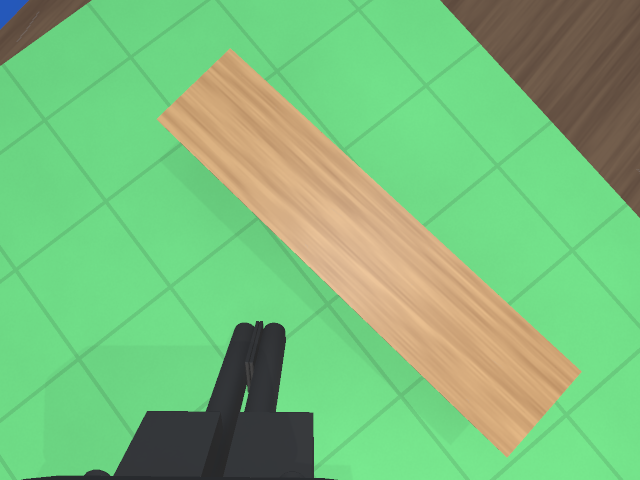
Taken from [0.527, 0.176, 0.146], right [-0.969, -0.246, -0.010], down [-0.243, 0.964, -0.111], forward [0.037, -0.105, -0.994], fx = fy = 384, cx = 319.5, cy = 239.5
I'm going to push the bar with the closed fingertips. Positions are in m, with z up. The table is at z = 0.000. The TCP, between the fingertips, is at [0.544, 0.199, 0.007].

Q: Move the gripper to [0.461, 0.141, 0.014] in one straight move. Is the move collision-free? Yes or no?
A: No

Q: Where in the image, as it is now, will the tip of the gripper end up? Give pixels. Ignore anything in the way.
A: [535, 232]
